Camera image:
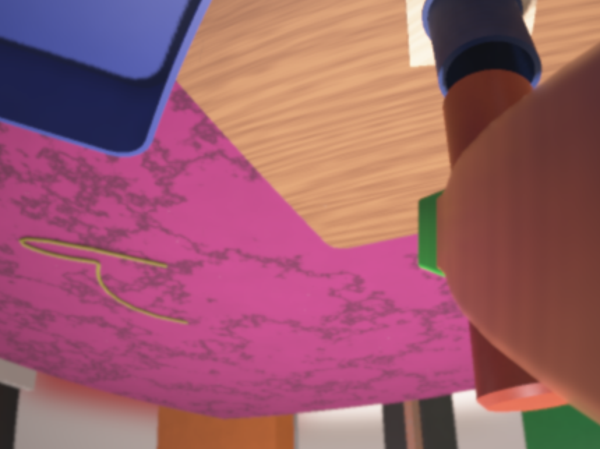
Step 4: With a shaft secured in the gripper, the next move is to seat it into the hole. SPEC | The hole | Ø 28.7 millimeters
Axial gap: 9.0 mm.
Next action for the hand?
Move the shaft 2.6 mm right and 0.8 mm closer to the camera. Then guide it straight in.
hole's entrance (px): (490, 76)
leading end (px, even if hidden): (488, 100)
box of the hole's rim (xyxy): [445, 41, 535, 108]
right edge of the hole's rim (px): (534, 66)
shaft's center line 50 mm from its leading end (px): (518, 247)
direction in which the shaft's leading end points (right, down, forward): [-0.06, -0.87, 0.49]
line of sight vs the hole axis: 44°
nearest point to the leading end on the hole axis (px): (496, 96)
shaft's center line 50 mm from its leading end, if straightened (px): (522, 247)
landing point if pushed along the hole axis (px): (483, 80)
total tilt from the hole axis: 1°
